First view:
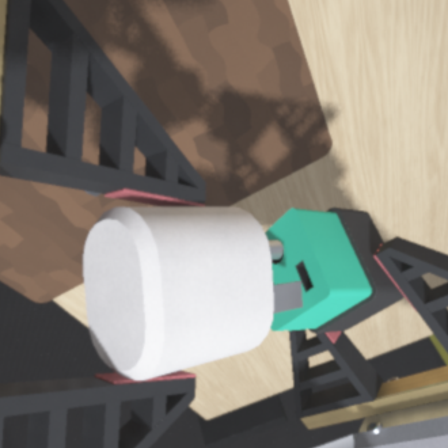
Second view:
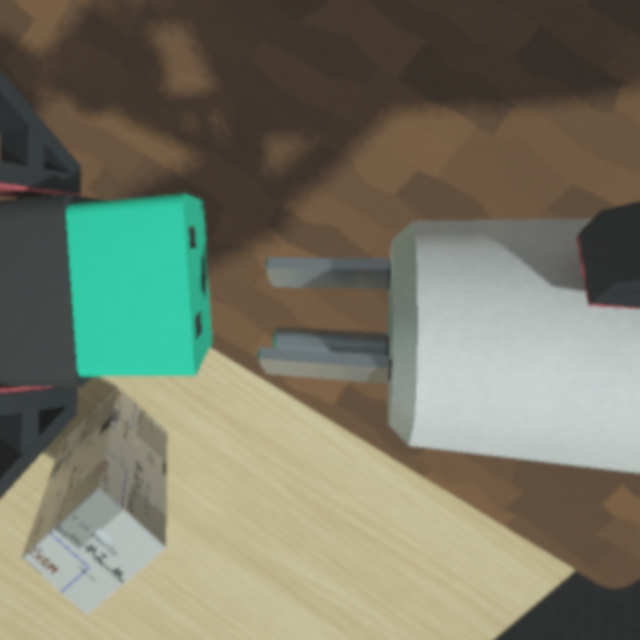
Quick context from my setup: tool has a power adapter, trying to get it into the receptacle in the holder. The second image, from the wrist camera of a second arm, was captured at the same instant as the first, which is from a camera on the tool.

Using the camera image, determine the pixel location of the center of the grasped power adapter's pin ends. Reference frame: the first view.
[278, 272]

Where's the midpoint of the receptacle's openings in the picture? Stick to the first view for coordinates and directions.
[282, 271]

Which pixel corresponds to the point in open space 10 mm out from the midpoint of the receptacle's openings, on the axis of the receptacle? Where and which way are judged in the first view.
[255, 270]

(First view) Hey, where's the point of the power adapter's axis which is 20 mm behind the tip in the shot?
[221, 280]

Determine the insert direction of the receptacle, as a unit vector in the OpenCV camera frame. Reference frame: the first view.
[0.84, 0.01, 0.54]

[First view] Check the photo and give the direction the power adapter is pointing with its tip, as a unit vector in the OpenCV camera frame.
[0.76, -0.09, 0.64]

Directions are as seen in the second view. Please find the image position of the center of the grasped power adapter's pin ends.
[269, 328]

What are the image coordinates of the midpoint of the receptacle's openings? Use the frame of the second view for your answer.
[199, 278]

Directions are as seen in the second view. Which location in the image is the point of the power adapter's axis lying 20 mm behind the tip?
[432, 337]

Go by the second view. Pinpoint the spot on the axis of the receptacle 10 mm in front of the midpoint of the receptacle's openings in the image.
[268, 274]

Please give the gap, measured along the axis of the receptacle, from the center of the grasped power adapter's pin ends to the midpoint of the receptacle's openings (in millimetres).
10

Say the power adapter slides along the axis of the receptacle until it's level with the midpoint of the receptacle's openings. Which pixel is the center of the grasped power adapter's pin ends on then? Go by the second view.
[199, 330]

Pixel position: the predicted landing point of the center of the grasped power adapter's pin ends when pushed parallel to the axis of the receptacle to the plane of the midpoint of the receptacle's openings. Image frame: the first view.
[306, 273]

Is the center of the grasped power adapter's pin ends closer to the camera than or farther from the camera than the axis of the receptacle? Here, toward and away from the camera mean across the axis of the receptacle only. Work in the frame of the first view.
Closer

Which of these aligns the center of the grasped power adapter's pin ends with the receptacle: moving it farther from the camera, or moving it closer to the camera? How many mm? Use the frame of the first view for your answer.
9 mm farther

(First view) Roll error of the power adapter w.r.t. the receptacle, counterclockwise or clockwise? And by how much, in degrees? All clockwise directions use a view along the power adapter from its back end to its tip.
29 degrees clockwise

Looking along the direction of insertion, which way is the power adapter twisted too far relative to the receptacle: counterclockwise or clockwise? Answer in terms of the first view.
clockwise

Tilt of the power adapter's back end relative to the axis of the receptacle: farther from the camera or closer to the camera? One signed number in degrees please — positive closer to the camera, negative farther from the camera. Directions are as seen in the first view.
7

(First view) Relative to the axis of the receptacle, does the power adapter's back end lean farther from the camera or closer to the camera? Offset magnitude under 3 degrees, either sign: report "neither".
Closer

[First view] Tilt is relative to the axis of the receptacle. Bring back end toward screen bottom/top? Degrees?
Toward screen top, 5°

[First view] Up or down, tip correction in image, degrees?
Down 5°
